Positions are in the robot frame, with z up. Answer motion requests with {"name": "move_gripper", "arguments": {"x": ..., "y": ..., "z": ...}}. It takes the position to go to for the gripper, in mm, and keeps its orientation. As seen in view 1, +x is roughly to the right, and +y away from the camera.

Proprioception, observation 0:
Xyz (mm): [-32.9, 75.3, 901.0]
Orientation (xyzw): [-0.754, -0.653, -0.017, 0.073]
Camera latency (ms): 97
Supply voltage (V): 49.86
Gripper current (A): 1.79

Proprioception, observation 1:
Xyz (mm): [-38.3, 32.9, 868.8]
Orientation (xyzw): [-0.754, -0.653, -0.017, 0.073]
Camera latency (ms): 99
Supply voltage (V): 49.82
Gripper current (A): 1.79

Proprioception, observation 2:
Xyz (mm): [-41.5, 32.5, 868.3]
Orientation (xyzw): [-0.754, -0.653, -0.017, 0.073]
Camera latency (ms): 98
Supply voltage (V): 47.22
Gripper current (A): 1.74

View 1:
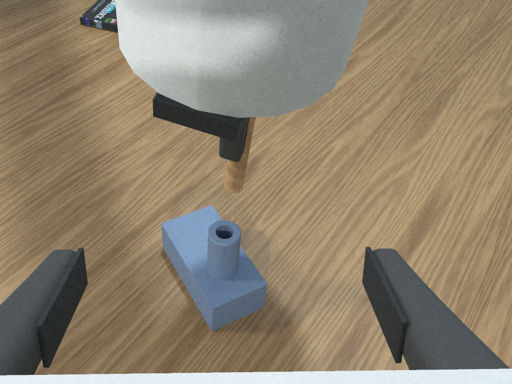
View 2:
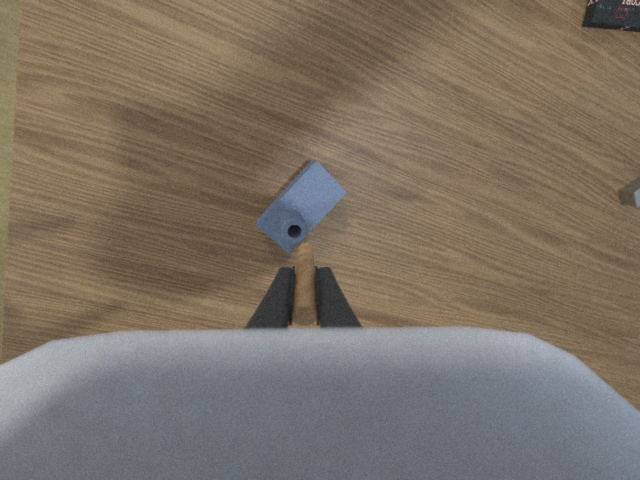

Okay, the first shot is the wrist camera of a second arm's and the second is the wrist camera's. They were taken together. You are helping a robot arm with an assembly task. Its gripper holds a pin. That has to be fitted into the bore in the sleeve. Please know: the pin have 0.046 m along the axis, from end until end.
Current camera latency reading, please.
98 ms
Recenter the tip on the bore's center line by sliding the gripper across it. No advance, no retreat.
{"name": "move_gripper", "arguments": {"x": -43.6, "y": 29.7, "z": 868.3}}
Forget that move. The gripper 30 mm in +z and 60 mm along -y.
{"name": "move_gripper", "arguments": {"x": -41.5, "y": -27.5, "z": 898.3}}
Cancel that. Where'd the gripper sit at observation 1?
[-38.3, 32.9, 868.8]
